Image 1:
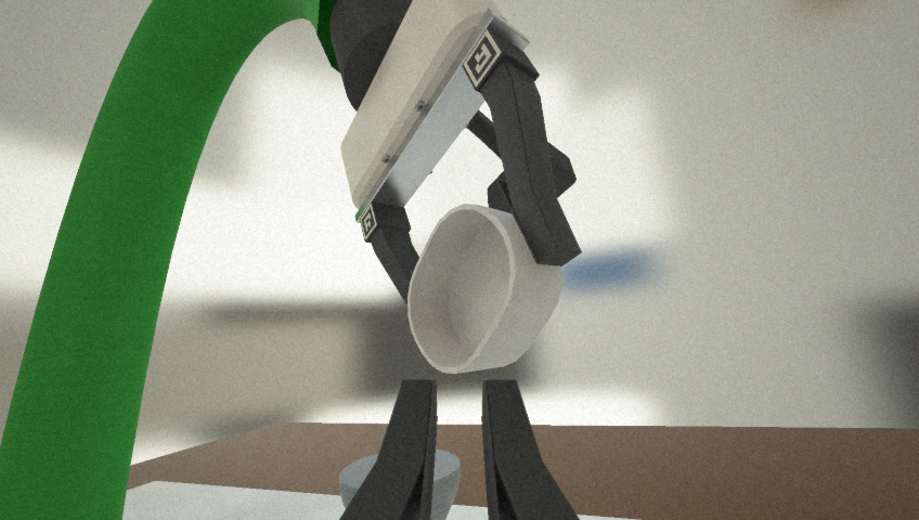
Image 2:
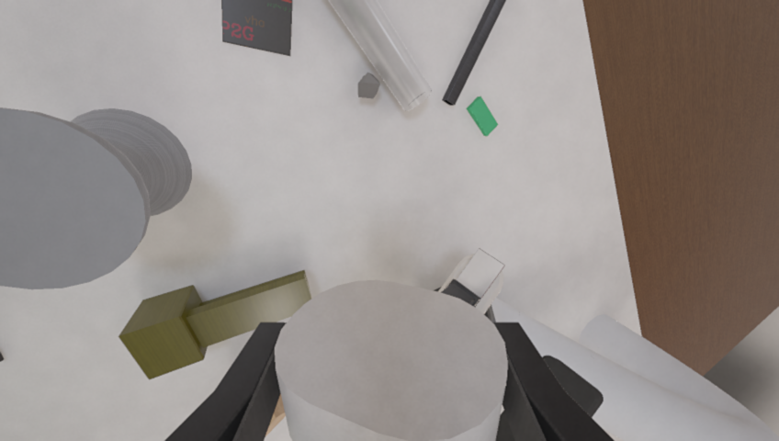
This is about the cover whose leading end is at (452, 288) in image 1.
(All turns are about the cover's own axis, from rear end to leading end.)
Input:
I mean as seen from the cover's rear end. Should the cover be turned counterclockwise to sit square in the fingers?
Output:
yes
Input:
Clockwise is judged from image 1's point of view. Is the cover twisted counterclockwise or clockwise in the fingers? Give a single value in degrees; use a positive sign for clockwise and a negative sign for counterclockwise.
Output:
-23
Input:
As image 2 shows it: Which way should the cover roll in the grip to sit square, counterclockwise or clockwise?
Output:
counterclockwise
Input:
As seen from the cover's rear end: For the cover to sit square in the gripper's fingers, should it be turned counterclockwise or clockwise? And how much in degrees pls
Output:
counterclockwise, 23°
